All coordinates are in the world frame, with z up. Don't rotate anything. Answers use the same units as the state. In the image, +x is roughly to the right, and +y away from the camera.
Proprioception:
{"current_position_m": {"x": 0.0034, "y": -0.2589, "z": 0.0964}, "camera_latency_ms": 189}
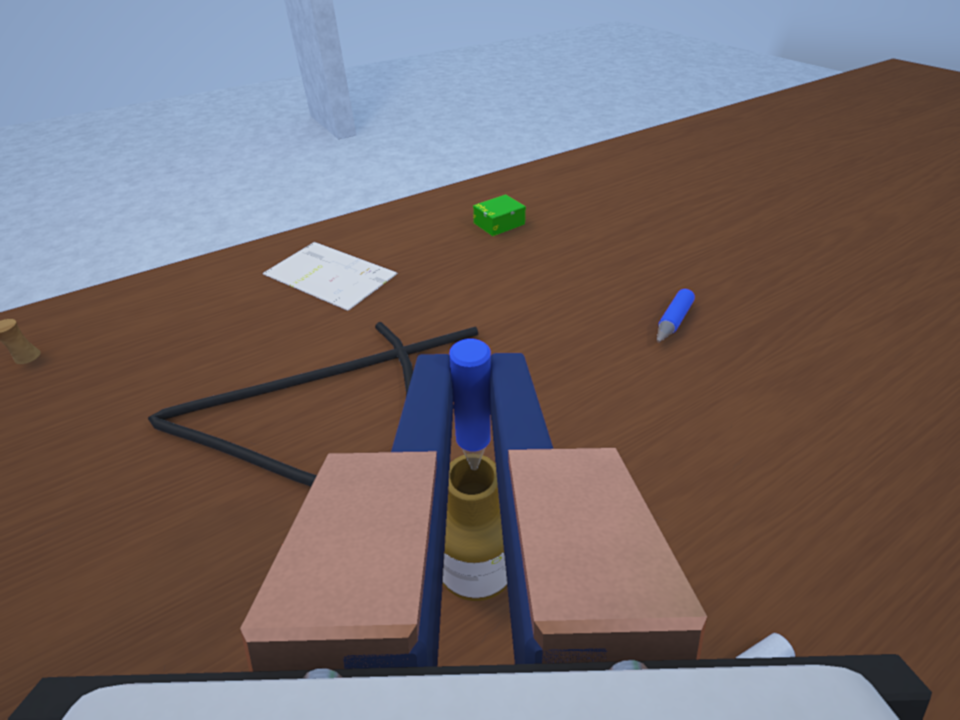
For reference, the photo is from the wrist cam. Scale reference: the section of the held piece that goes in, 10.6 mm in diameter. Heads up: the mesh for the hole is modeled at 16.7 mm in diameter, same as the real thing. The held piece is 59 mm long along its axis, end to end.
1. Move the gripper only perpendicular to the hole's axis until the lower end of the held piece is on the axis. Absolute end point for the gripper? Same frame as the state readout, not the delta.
{"x": 0.0025, "y": -0.2608, "z": 0.0964}

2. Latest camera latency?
189 ms
